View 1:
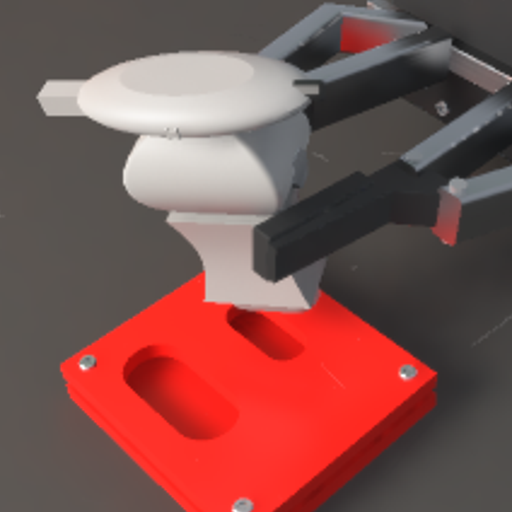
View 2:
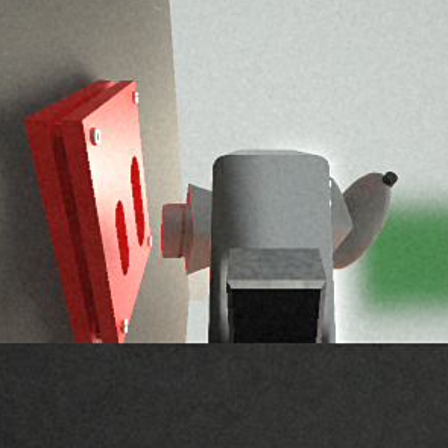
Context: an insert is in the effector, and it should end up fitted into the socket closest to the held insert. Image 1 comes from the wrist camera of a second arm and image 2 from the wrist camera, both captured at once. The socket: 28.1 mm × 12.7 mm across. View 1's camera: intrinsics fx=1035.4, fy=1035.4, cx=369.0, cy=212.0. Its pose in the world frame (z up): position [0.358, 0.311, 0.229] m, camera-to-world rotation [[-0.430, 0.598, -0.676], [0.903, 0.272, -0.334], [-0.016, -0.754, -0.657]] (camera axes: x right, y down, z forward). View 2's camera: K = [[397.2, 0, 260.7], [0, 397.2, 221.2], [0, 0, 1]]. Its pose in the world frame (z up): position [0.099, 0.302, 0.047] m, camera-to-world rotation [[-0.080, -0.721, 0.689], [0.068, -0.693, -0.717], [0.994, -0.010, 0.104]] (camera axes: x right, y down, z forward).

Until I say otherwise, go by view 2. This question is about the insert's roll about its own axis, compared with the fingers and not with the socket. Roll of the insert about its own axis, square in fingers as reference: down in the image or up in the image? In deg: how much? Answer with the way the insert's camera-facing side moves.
down, 31 deg

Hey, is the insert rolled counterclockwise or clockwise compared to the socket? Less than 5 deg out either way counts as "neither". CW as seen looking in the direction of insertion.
counterclockwise

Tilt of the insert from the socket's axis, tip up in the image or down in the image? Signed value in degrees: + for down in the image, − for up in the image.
+1

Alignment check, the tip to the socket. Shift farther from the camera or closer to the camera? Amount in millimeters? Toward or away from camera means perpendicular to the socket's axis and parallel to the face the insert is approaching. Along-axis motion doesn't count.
farther, 3 mm

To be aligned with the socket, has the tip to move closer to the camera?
no

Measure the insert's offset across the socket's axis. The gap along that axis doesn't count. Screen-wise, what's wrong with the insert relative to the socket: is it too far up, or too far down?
It's too far up on the screen.

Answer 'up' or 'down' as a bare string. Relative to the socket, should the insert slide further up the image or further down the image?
down

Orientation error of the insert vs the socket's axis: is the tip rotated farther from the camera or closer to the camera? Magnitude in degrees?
closer, 11 deg

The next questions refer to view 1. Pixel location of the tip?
(275, 296)

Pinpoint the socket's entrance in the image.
(265, 329)

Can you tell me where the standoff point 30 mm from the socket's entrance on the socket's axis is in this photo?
(256, 251)

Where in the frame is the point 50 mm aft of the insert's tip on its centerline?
(221, 164)

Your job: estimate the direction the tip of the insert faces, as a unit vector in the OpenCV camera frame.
[0.19, 0.69, 0.70]

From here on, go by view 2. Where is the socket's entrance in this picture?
(122, 238)

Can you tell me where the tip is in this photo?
(162, 232)

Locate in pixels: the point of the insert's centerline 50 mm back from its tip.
(298, 227)

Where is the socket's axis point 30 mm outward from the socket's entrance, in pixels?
(210, 237)

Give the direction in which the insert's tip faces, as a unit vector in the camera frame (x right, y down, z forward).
[-0.96, 0.03, -0.29]

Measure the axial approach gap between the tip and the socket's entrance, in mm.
14 mm

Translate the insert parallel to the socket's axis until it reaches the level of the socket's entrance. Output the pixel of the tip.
(120, 233)

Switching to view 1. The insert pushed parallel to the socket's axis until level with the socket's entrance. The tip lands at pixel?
(279, 331)

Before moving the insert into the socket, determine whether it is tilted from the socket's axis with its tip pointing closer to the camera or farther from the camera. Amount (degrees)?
farther, 3 deg

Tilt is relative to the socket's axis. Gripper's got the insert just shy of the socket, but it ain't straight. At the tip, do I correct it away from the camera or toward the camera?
Toward
